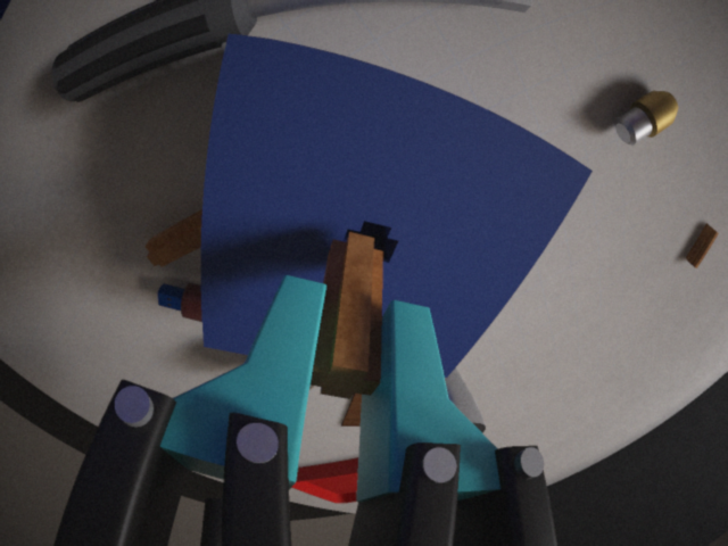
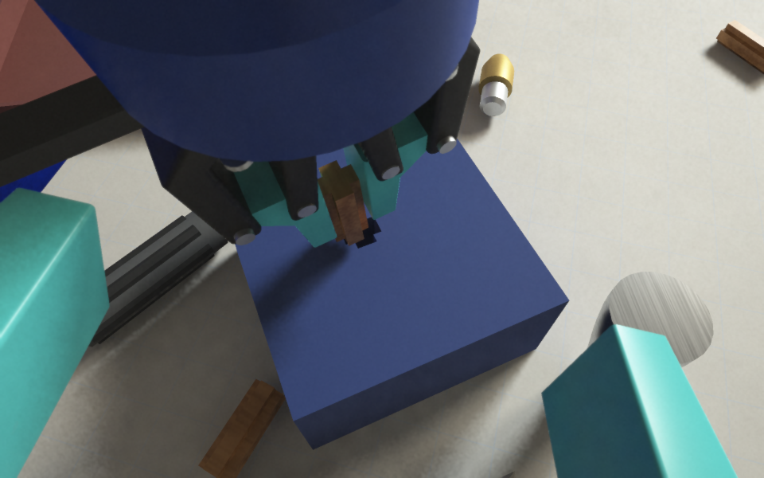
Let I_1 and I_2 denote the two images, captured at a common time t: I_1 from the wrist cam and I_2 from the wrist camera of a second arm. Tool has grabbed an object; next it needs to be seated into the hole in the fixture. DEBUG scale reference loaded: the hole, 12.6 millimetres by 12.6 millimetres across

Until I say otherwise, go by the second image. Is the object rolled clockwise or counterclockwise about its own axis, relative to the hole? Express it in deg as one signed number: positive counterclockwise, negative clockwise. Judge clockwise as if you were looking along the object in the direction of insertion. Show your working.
Across its tip, its midline runs from [333, 235] to [365, 220]
Matched to the hole, that would run from [333, 234] to [365, 221]
So it's rolled about 2° counterclockwise
Answer: +2
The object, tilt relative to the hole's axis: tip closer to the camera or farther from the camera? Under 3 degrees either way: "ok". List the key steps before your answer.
If it were straight, the object would be seen about 34° from end-on
It's seen about 25° from end-on
Its back end leans 34 - 25 = 9° closer to the camera, so its tip points farther from the camera
Answer: Farther
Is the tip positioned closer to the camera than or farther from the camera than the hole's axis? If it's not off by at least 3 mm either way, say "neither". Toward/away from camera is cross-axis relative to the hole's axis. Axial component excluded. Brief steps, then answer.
The second image: tip at [349, 228], hole at [360, 230]
The first image: tip at [355, 254], hole at [369, 246]
Let g be the gap along the axis, d the offset away from the second image's camera, and s the offset to the right in the second image
s ≈ -3.4 mm
In the second image it looks 1.0 mm out along the axis: 0.55 g + 0.84 d + 0.02 s = 1.0
In the first image it looks 1.1 mm out along the axis: 0.57 g - 0.59 d + 0.57 s = 1.1
Solving: g = 4.0 mm, d = -1.3 mm
Answer: neither
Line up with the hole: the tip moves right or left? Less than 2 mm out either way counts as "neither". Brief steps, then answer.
Tip at [349, 228], hole at [360, 230]
Gap along the axis ≈ 3.9 mm
Pushed straight in, it lands at [350, 234]
Its miss has a component of 10.5 px left
Scale that way ≈ 3.05 px/mm
Offset = 10.5 / 3.05 = 3.4 mm
Answer: Right
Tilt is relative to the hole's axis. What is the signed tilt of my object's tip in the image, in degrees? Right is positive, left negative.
3°
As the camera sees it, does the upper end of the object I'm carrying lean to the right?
No
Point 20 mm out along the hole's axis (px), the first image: [380, 307]
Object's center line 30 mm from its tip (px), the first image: [342, 376]
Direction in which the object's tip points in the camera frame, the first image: [0.05, -0.70, 0.71]
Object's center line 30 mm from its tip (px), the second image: [336, 182]
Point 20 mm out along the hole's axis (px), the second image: [356, 193]
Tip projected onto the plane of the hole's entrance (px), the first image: [353, 244]
